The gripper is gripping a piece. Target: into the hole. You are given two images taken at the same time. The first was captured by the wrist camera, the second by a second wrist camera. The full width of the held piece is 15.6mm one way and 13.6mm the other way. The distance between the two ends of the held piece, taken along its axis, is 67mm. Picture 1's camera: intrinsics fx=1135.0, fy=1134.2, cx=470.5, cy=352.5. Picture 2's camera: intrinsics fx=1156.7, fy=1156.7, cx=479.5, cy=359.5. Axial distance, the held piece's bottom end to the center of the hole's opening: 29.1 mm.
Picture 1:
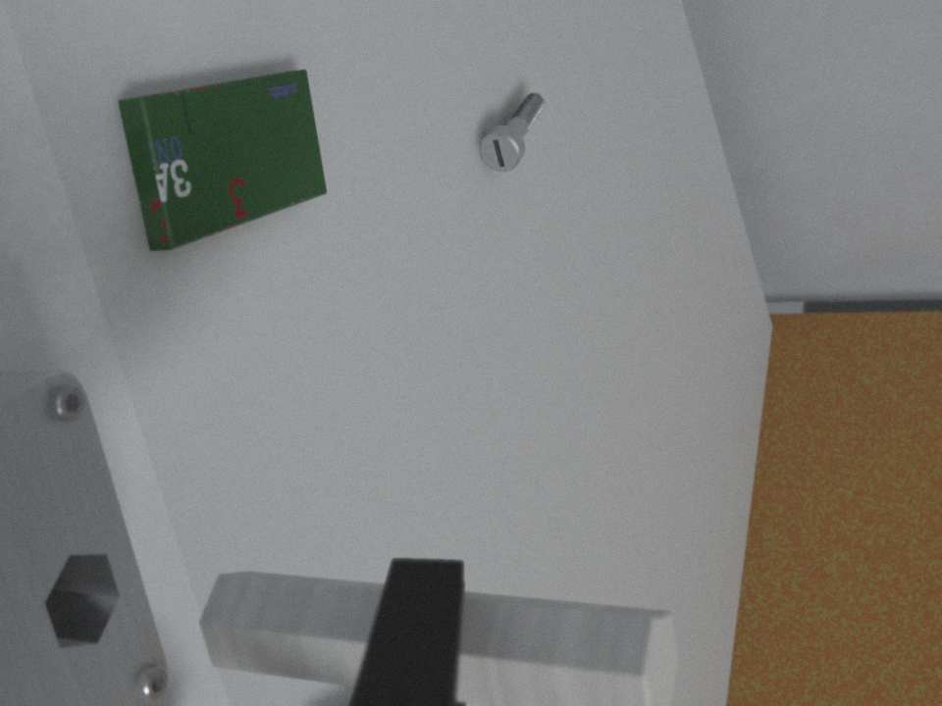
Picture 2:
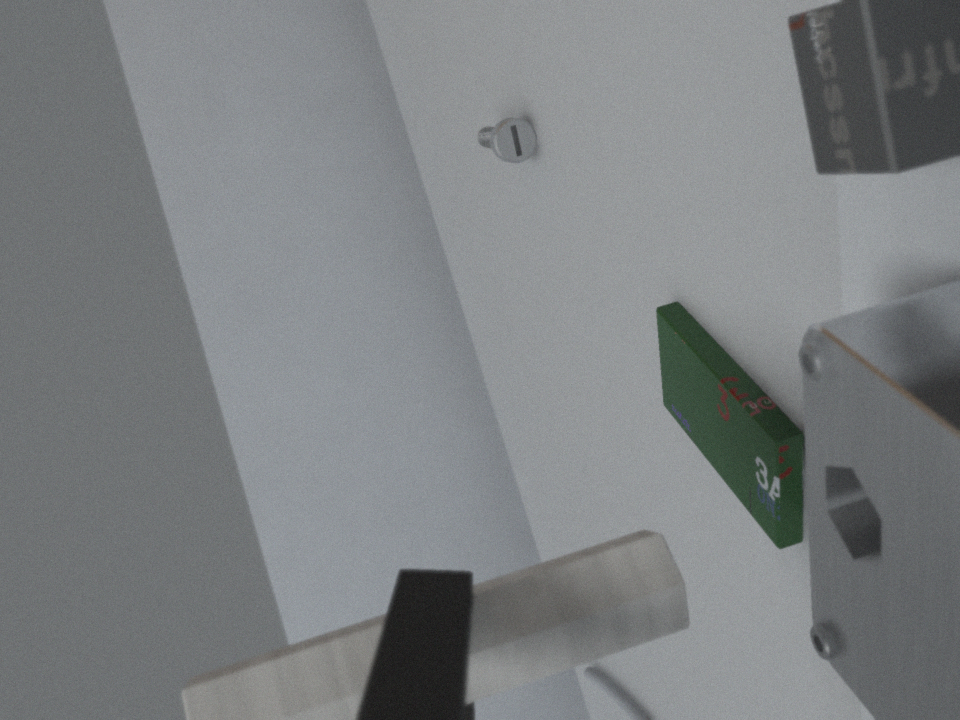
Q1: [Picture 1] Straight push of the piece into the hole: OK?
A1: Yes. It's lined up and straight, so push it straight in.
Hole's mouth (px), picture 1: (83, 600)
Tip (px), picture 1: (229, 617)
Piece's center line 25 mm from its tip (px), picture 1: (372, 634)
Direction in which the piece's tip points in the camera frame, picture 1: [-0.91, 0.00, 0.42]
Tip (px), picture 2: (668, 576)
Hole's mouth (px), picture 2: (852, 514)
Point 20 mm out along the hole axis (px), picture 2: (727, 557)
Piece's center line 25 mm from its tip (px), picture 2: (501, 632)
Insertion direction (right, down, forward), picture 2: [0.95, -0.28, 0.16]
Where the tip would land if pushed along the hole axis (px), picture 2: (852, 514)
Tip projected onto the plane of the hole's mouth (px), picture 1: (84, 599)
